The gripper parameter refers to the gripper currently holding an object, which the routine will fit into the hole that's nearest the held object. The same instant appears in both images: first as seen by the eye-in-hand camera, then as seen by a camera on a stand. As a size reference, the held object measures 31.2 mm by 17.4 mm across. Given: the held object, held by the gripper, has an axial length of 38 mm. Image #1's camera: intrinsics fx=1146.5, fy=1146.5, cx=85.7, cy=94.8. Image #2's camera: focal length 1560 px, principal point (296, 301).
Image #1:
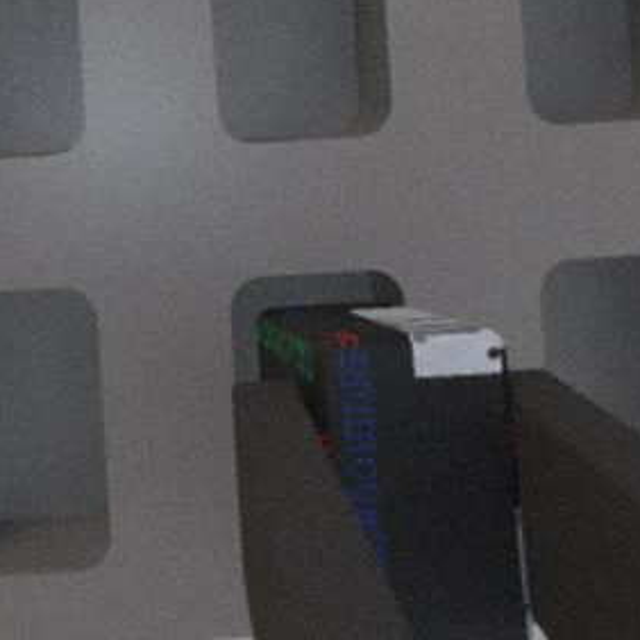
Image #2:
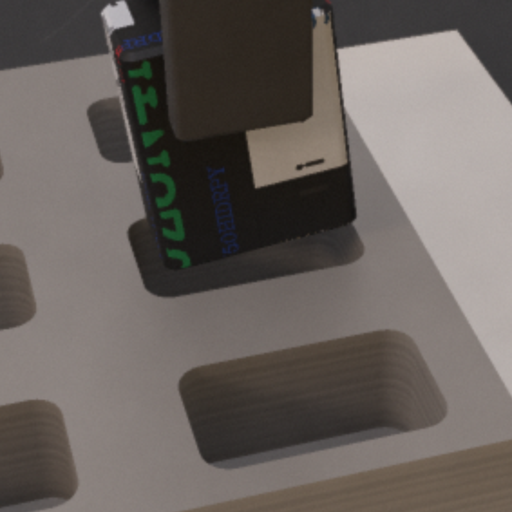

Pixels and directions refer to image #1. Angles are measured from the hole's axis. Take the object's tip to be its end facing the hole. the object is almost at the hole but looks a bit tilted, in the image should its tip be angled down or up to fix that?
its tip should be angled up.

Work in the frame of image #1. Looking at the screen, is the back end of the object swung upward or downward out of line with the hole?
upward

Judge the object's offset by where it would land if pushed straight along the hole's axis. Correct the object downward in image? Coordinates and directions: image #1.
No

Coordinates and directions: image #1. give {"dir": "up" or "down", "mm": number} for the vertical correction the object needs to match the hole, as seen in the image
{"dir": "up", "mm": 1.3}

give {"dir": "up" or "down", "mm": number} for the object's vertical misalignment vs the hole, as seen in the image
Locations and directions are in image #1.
{"dir": "down", "mm": 1.3}

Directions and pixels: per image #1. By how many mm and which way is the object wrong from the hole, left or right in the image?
0.8 mm right

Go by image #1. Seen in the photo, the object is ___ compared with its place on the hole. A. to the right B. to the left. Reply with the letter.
A
